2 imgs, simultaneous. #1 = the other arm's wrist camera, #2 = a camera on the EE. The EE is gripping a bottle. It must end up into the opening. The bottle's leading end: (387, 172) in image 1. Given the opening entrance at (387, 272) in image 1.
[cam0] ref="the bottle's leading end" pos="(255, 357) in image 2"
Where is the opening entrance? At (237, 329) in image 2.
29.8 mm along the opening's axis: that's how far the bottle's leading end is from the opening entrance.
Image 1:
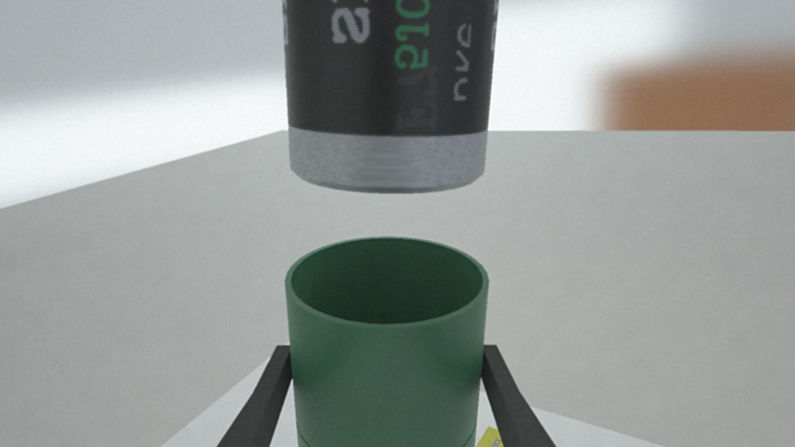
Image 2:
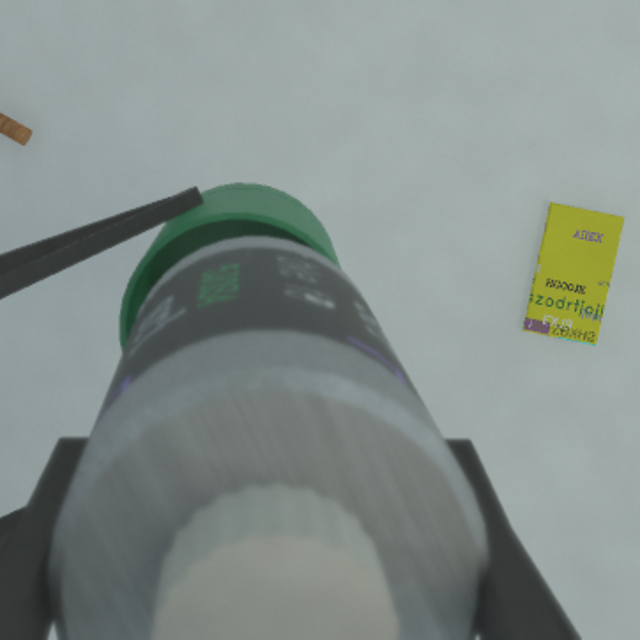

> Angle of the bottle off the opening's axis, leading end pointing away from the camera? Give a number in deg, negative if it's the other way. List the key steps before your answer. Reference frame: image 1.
If it were straight, the bottle would be seen about 77° from end-on
It's seen about 79° from end-on
Its tail end leans 79 - 77 = 2° away from the camera, so its leading end points toward the camera
Final answer: -2
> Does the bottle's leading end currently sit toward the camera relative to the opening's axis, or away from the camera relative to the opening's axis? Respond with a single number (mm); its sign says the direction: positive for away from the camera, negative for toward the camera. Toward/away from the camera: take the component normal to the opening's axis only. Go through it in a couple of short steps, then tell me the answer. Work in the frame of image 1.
Image 1: leading end at (387, 172), opening at (387, 272)
Image 2: leading end at (255, 357), opening at (237, 329)
Let g be the gap along the axis, d the offset away from image 1's camera, and s the offset to the right in image 1
s ≈ 0.0 mm
In image 1 it looks 29.2 mm out along the axis: 0.9 g + 0.44 d = 29.2
In image 2 it looks 4.6 mm across the axis (right is positive): 0.85 d + 0.52 s = 4.6
Solving: g = 29.8 mm, d = 5.4 mm
Final answer: 5.4
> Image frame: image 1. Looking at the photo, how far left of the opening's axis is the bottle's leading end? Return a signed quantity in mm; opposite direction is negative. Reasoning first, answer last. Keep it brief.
Leading end at (387, 172), opening at (387, 272)
Gap along the axis ≈ 29.8 mm
Pushed straight in, it lands at (387, 265)
Its miss has a component of 0.1 px left
Scale that way ≈ 3.25 px/mm
Offset = 0.1 / 3.25 = 0.0 mm
Final answer: 0.0
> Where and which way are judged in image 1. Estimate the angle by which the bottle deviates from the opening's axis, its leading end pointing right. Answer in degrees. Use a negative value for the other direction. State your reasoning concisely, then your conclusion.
Leading end at (387, 172)
30 mm back along its center line: (389, 63)
If it were straight, that would be at (388, 63)
The difference has a component of 1.7 px right
At about 3.69 px/mm, that's 1.7 / 3.69 = 0.5 mm
Its tail end leans asin(0.5 / 30) = 1° that way, so its leading end points left
Final answer: -1
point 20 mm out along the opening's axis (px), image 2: (234, 353)
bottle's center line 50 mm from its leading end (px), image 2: (261, 450)
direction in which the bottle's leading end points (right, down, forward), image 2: [-0.04, -0.13, 0.99]
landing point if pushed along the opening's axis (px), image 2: (256, 320)
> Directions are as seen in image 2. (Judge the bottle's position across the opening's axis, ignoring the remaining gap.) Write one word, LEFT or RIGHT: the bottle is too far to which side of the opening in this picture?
RIGHT
